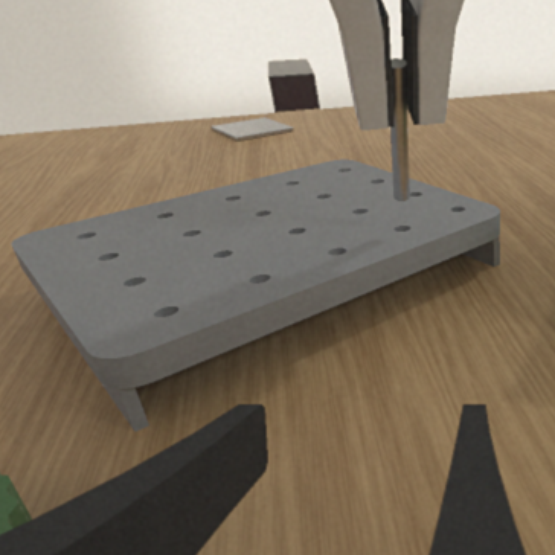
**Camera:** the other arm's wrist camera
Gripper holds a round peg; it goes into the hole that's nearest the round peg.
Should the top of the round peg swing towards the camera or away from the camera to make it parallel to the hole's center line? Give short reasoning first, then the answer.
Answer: If it were straight, the round peg would be seen about 71° from end-on
It's seen about 50° from end-on
Its top leans 71 - 50 = 21° towards the camera, so its tip points away from the camera
Answer: Away
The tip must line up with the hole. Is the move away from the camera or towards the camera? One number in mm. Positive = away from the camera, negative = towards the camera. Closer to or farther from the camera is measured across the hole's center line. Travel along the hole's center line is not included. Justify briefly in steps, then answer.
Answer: Tip at [401, 196], hole at [402, 228]
Gap along the axis ≈ 12.3 mm
Pushed straight in, it lands at [405, 234]
Its miss has a component of 5.6 px towards the camera
Scale that way ≈ 1.2 px/mm
Offset = 5.6 / 1.2 = 4.7 mm
Answer: 4.7
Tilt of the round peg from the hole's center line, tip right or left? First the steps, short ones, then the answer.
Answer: Tip at [401, 196]
30 mm back along its center line: [398, 106]
If it were straight, that would be at [391, 92]
The difference has a component of 5.3 px right
At about 3.77 px/mm, that's 5.3 / 3.77 = 1.4 mm
Its top leans asin(1.4 / 30) = 3° that way, so its tip points left
Answer: Left
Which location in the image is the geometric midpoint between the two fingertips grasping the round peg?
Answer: [399, 112]
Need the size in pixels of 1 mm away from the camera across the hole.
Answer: 1.2
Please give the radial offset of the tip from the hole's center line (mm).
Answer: 4.8 mm
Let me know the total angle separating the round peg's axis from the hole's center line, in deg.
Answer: 21°
